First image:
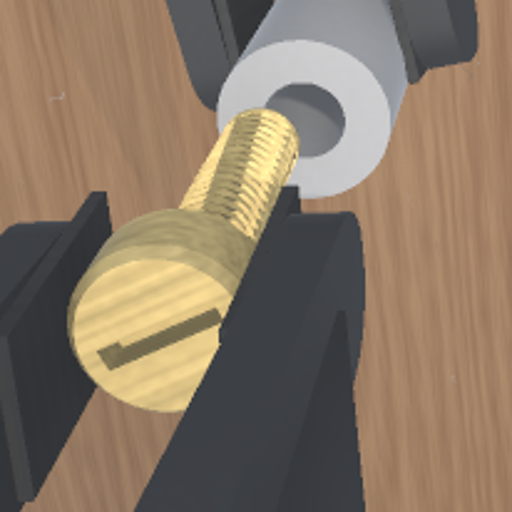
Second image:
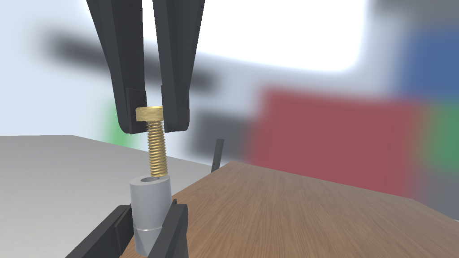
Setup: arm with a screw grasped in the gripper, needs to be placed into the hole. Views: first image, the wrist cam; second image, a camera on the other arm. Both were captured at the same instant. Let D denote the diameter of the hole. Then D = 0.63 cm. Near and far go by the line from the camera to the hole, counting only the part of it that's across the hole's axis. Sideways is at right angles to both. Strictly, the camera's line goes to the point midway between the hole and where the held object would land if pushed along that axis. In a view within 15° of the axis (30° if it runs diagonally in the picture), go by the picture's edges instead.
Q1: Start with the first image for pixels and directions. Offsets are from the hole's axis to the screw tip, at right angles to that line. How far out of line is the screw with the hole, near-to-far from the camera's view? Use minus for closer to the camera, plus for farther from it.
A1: +2.3 mm

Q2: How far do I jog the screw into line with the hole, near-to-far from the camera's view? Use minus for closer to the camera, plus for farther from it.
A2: -2.3 mm

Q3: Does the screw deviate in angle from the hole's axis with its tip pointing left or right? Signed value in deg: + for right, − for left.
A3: 0

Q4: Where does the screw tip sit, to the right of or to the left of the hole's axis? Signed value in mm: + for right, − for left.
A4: -2.1

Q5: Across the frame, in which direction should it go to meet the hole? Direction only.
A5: right

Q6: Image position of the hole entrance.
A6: (303, 120)

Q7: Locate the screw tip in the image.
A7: (262, 141)

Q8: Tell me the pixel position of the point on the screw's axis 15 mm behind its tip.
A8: (203, 254)

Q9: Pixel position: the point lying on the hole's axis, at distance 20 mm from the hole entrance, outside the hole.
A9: (231, 275)

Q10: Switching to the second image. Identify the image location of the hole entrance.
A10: (150, 179)

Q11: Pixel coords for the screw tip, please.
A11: (159, 174)

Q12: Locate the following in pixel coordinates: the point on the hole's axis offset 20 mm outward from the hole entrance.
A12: (145, 121)

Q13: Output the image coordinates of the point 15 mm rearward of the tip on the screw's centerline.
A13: (155, 131)

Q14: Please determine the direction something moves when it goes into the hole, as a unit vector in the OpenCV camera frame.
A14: [0.06, 1.00, 0.08]

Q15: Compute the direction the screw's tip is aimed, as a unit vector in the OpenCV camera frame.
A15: [0.06, 0.99, 0.08]

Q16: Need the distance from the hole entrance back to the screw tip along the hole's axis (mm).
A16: 1.2

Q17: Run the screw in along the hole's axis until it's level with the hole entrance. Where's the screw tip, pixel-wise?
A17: (159, 178)

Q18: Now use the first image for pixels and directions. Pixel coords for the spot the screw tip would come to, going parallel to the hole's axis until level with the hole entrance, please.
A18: (266, 134)
